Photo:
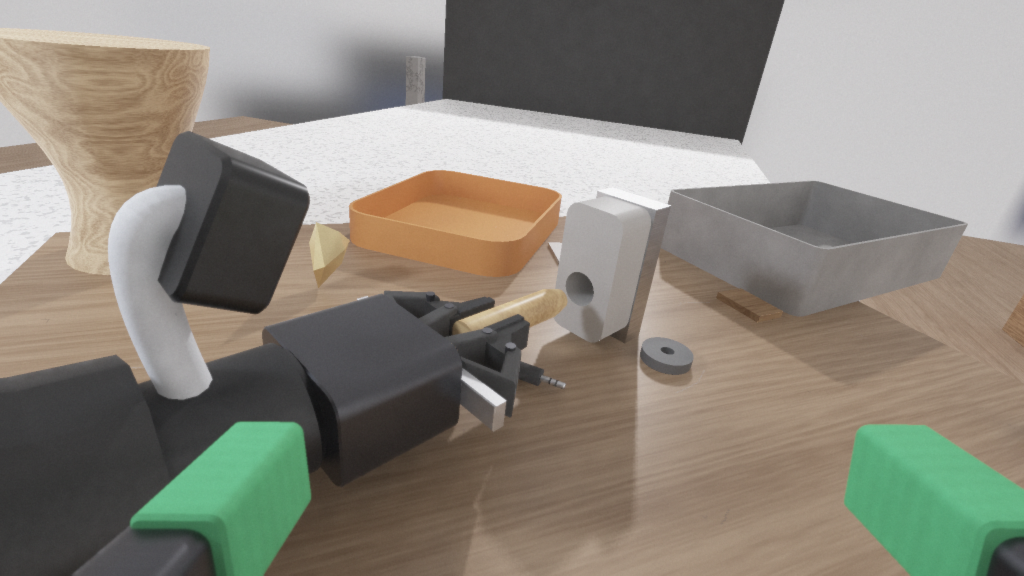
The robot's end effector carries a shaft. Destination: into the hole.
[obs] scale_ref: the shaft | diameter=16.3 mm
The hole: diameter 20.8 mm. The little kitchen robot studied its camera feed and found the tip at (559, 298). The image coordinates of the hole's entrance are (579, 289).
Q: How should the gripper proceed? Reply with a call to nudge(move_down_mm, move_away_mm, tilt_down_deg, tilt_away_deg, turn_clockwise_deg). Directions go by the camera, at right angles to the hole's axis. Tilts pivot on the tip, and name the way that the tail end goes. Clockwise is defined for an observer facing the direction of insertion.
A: nudge(-1.0, 0.8, 0, 0, 0)
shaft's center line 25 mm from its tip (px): (528, 311)
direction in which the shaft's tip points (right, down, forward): [0.71, -0.25, 0.66]
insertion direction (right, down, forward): [0.71, -0.25, 0.66]
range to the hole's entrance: 29.4 cm
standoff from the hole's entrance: 19.2 mm
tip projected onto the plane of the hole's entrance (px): (580, 290)
